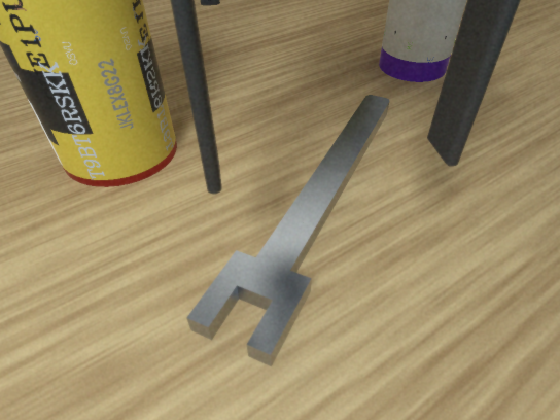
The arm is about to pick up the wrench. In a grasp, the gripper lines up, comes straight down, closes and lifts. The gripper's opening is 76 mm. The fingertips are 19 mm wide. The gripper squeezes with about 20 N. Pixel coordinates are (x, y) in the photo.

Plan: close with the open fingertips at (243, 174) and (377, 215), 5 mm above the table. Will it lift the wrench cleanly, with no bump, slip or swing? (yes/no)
yes
